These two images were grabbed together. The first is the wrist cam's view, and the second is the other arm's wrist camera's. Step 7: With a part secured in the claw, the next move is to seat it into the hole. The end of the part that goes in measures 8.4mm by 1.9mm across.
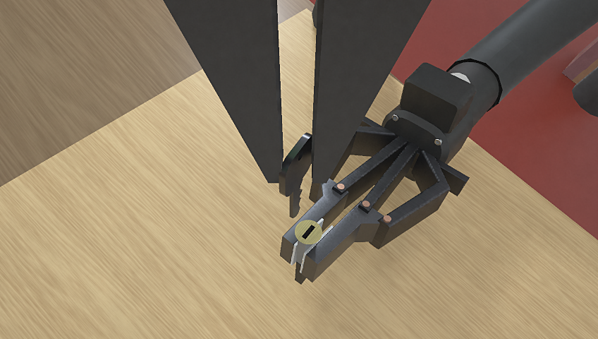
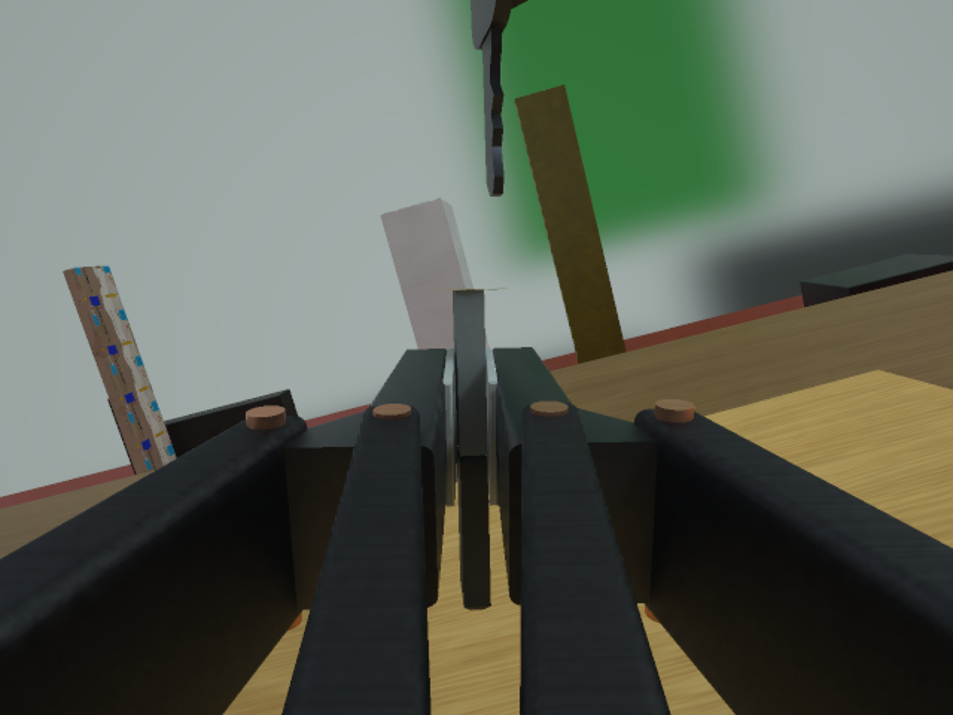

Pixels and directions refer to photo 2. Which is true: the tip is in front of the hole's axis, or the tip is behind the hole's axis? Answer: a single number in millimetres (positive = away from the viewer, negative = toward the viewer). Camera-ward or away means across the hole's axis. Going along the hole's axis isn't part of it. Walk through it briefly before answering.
Photo 2: tip at (496, 195), hole at (467, 289)
Photo 1: tip at (295, 214), hole at (308, 231)
Let g be the gap along the axis, d the offset away from photo 2's camera, and s the offset to the right in photo 2
s ≈ 5.7 mm
In photo 2 it looks 17.3 mm out along the axis: 1.0 g + 0.01 d = 17.3
In photo 1 it looks 7.8 mm out along the axis: 0.48 g - 0.72 d + 0.51 s = 7.8
Solving: g = 17.3 mm, d = 4.7 mm
So: 4.7
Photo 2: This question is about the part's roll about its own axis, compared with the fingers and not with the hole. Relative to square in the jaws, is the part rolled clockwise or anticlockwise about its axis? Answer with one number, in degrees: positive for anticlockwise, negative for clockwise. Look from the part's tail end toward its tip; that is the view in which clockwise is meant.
-31
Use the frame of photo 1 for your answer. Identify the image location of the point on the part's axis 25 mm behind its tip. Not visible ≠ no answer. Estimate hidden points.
(296, 185)
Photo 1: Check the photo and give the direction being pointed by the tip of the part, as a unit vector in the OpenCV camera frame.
[-0.02, 0.59, 0.81]
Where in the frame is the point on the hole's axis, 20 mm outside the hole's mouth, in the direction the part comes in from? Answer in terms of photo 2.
(464, 177)
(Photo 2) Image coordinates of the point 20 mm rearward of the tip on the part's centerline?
(493, 84)
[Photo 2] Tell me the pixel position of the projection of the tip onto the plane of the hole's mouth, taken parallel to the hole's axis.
(498, 288)
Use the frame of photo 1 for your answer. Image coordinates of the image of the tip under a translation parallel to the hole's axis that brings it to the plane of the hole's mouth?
(294, 231)
